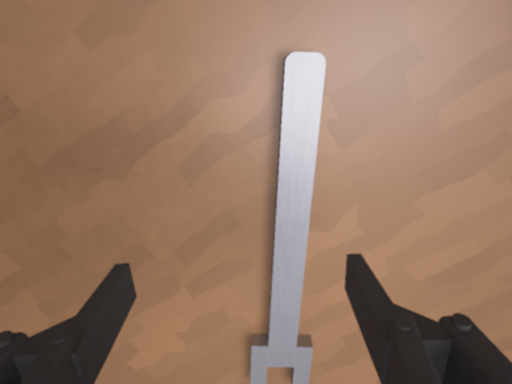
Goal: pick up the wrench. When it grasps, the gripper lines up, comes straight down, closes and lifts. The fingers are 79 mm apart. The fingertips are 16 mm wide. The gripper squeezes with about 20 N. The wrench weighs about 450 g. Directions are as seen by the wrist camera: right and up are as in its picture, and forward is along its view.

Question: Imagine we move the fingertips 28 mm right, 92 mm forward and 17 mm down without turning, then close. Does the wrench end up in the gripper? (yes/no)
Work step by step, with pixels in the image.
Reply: Open fingertips: [228, 269] and [351, 264]
Their height above the table: 3 mm
Way in: clear.
The fingers overlap it by 8 mm from their tips.
Width at the pads: 20 mm
Once gripped, the pads press on it head-on.
Weight: about 450 g
Center of mass: [287, 268], 1 mm horizontally from the middle of where it's gripped
The pads can hold that.
Answer: yes

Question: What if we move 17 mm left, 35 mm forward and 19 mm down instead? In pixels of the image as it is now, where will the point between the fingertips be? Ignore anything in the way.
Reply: [207, 298]

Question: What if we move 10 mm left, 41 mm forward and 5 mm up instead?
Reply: [222, 244]

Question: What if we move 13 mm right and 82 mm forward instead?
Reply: [266, 242]
